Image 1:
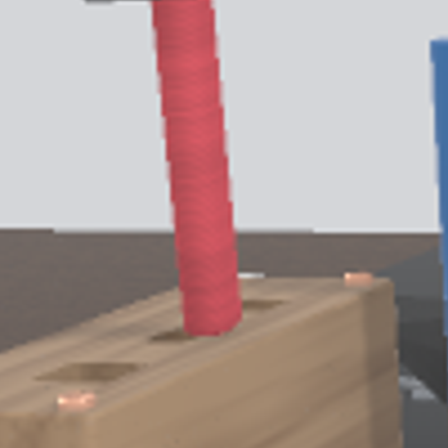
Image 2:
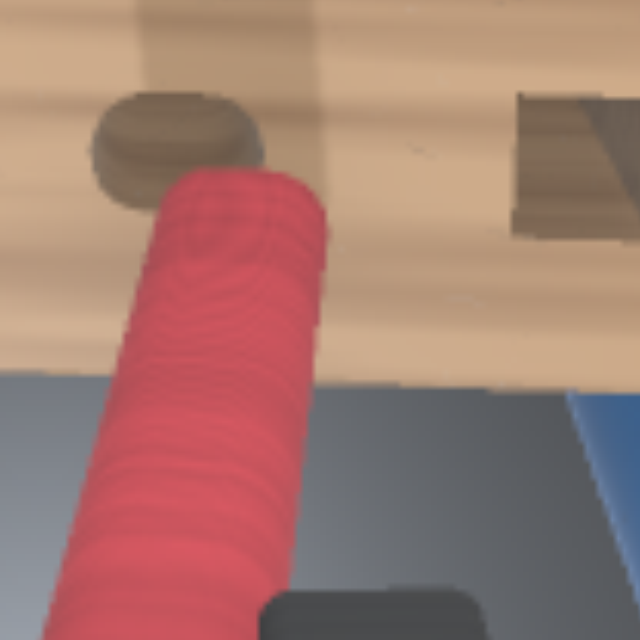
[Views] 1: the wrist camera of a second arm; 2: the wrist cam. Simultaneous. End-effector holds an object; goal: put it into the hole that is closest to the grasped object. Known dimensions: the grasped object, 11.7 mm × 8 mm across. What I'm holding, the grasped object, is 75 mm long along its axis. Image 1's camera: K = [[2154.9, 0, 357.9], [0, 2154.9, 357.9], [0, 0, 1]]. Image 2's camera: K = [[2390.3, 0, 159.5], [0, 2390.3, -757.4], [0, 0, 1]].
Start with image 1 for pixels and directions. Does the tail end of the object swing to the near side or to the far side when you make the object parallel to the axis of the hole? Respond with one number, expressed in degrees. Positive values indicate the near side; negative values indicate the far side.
-8
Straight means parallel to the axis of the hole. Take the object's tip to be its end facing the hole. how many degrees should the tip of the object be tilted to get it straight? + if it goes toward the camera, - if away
+8°
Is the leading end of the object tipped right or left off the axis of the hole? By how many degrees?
Right, 2 degrees
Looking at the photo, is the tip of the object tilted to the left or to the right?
To the right.
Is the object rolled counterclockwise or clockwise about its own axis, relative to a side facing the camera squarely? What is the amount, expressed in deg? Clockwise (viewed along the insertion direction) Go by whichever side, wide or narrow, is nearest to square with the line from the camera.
Unclear from this view: somewhere between 47 degrees clockwise and 18 degrees clockwise. I'd look again from closer, or from another side.
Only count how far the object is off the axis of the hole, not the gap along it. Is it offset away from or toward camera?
Away
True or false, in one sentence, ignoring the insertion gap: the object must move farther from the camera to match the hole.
False, it must not move farther from the camera.
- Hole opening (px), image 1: (177,336)
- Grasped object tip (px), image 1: (213,325)
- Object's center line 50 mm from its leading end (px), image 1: (183,20)
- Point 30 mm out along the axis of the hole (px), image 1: (163,150)
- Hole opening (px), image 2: (177,153)
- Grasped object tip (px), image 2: (242,225)
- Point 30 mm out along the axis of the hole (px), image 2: (192,361)
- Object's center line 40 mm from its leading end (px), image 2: (175,577)
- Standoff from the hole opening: 0.9 mm
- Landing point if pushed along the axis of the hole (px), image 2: (242,219)
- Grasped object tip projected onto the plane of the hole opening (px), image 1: (214,331)
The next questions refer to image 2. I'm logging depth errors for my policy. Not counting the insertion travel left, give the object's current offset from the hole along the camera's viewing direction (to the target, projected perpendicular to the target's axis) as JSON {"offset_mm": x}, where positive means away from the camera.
{"offset_mm": 5.0}
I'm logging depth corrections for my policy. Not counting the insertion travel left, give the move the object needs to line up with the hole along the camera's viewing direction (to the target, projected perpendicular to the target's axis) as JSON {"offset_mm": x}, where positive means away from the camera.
{"offset_mm": -5.0}
